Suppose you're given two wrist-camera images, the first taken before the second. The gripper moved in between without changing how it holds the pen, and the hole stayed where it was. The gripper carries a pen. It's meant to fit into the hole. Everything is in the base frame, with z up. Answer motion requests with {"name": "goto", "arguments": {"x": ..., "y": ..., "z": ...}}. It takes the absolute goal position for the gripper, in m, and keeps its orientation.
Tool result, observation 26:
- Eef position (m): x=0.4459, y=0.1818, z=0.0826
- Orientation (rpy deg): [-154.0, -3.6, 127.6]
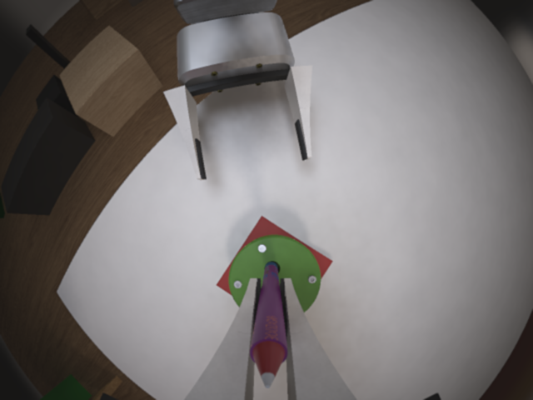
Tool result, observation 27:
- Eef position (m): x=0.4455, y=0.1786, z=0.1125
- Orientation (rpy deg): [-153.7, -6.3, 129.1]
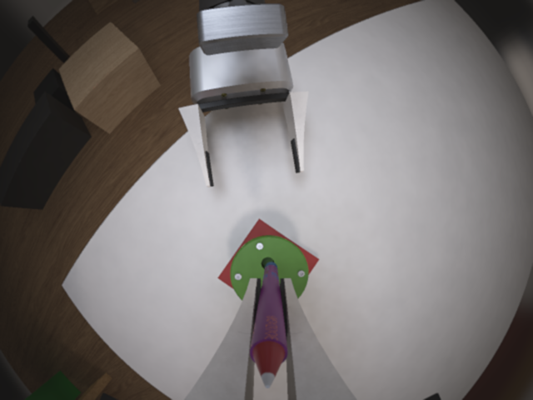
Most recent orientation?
[-153.7, -6.3, 129.1]
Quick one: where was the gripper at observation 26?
x=0.4459, y=0.1818, z=0.0826
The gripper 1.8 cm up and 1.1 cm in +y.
{"name": "goto", "arguments": {"x": 0.4455, "y": 0.1896, "z": 0.1305}}
